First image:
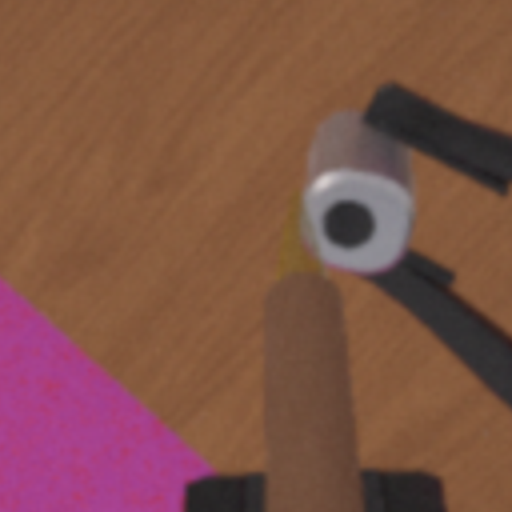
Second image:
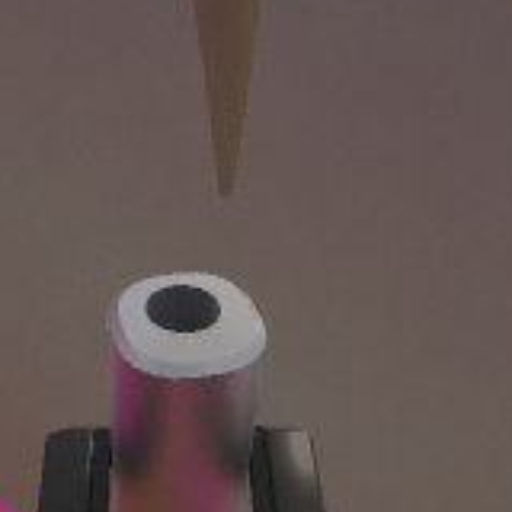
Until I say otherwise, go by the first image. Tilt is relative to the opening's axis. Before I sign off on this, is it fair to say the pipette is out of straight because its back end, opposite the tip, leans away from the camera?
Yes
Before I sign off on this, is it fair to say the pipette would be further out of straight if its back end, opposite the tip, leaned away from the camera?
Yes
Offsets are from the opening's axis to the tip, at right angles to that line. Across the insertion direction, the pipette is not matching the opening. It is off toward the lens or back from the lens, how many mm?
Toward the lens, 9.7 mm.
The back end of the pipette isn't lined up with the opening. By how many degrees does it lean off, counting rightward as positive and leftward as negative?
+5.7°
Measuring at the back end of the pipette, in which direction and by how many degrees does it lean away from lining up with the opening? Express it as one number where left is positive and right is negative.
-5.7°
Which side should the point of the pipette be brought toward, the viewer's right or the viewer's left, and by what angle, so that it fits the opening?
The viewer's right, 5.7°
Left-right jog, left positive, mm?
-9.9 mm
